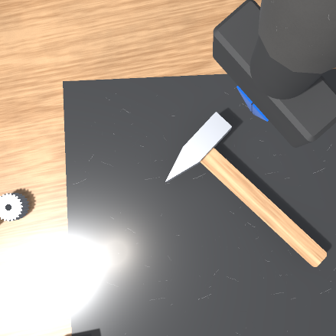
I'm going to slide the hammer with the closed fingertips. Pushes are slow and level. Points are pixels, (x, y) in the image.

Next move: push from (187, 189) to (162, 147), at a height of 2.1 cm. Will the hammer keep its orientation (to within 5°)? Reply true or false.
false
